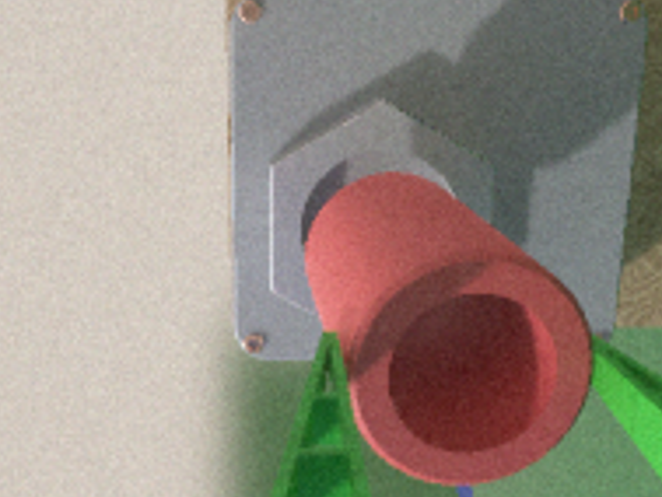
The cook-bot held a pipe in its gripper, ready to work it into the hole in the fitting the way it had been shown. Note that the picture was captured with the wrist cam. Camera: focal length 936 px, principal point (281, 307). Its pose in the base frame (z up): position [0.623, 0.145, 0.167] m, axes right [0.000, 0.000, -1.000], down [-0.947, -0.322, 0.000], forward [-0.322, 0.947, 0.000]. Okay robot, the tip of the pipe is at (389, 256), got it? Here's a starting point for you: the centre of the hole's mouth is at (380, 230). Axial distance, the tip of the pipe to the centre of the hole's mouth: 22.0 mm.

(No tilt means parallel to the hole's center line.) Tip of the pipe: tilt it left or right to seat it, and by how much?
Right by 4°

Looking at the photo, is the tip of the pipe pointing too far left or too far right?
It's pointing too far left.

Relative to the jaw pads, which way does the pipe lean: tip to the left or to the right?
Left

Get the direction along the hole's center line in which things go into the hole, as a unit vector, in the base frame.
[-0.02, 1.00, 0.00]

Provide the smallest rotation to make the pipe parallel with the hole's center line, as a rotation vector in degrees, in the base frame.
[-4, 0, 0]

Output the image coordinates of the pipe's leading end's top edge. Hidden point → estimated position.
(392, 171)

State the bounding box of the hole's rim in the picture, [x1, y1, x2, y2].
[301, 151, 460, 305]

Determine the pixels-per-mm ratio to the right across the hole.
3.9

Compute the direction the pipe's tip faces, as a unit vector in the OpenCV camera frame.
[-0.06, -0.30, 0.95]

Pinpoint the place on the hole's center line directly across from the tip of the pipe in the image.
(390, 251)

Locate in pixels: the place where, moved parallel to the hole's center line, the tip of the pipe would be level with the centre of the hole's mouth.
(380, 234)

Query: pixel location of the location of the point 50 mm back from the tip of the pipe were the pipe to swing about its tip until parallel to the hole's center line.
(420, 324)
